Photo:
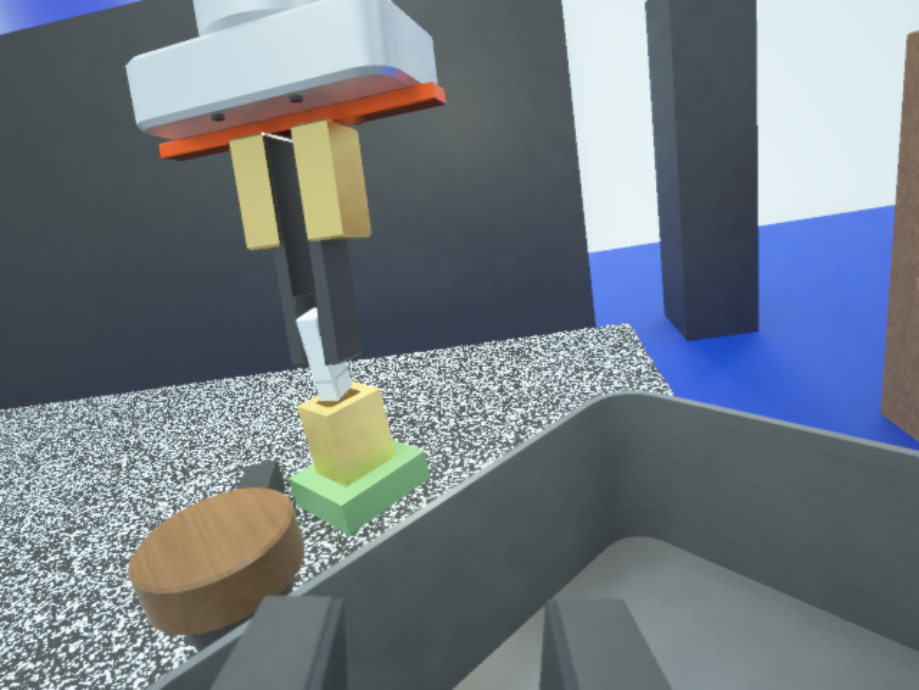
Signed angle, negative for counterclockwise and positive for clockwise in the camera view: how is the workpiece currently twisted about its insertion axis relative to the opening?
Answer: -26.1°
